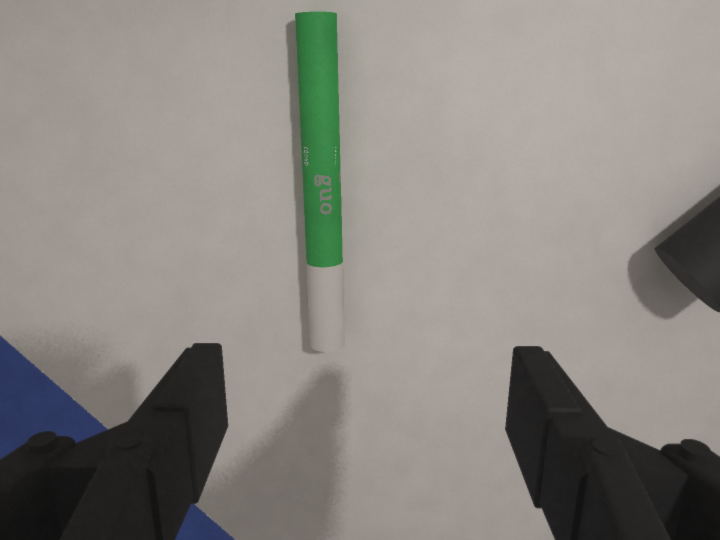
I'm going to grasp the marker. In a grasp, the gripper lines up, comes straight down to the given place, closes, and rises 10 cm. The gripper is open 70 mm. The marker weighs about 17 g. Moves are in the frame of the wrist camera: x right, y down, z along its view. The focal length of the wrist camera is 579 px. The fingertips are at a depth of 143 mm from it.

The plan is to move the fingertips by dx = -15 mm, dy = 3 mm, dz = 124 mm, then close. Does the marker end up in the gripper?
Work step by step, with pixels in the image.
Open fingertips: (255, 338) and (406, 339)
Their height above the table: 8 mm
Way in: clear.
The fingers overlap it by 9 mm from their tips.
Width at the pads: 16 mm
Once gripped, the pads press on it head-on.
Weight: about 17 g
Center of mass: (322, 194), 65 mm horizontally from the middle of where it's gripped
The pads can hold that.
Answer: Yes

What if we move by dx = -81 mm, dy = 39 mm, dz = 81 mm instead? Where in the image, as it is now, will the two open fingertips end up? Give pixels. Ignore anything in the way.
(65, 444) and (245, 446)

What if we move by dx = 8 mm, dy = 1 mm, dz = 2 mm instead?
(260, 389) and (540, 392)

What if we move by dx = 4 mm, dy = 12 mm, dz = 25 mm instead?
(258, 408) and (499, 411)

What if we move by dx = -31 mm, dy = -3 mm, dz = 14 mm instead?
(122, 365) and (380, 367)

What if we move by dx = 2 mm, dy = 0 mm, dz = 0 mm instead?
(234, 386) and (517, 389)

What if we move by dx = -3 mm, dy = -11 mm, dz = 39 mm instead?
(245, 326) and (467, 328)

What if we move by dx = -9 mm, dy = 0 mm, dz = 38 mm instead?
(225, 362) and (448, 365)
